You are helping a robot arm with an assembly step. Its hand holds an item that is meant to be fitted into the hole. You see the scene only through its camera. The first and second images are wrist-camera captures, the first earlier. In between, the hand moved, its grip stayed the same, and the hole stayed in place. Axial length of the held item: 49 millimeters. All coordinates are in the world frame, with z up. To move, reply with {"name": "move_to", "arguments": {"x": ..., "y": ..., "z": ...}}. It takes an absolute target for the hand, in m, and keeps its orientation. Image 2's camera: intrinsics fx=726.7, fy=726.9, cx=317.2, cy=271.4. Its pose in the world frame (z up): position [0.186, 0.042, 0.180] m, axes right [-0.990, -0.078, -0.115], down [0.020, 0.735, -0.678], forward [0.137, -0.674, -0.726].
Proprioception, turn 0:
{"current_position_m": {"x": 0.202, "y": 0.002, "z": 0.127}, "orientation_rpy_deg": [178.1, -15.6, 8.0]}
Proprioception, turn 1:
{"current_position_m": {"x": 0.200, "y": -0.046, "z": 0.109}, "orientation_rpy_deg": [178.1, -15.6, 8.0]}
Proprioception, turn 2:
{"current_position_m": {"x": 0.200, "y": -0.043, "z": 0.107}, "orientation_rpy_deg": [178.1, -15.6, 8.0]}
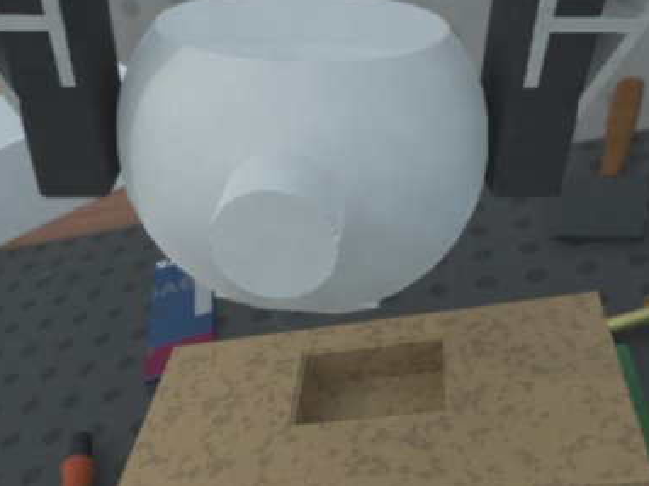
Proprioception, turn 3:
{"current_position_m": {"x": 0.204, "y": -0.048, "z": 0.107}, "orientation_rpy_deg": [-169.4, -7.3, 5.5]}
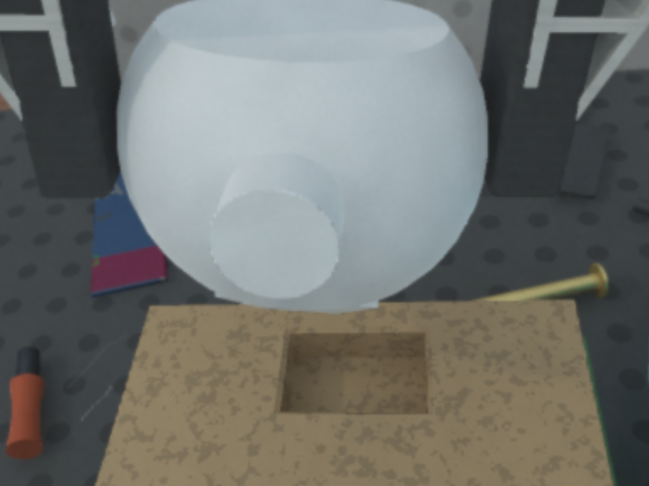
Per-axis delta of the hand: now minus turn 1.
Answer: {"x": 0.004, "y": -0.002, "z": -0.002}
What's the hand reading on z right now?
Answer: 0.107
